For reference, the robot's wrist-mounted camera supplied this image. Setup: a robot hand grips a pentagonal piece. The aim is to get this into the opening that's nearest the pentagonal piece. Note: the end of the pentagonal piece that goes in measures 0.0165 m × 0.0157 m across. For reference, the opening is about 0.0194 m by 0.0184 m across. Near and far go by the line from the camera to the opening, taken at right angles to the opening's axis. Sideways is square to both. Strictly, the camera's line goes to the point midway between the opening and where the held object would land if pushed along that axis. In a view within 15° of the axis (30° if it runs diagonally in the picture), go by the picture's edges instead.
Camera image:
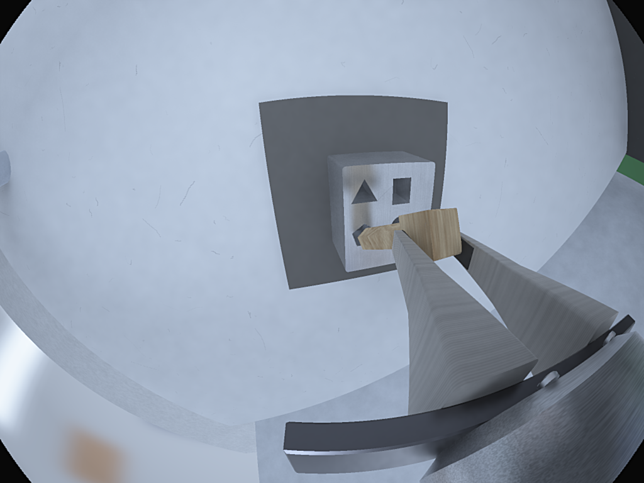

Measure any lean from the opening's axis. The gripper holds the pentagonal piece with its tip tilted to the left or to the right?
The tip is tilted to the left.

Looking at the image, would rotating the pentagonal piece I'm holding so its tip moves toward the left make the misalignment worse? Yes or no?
Yes

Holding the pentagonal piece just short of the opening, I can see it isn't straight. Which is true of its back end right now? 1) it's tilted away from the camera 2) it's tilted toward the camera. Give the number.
2
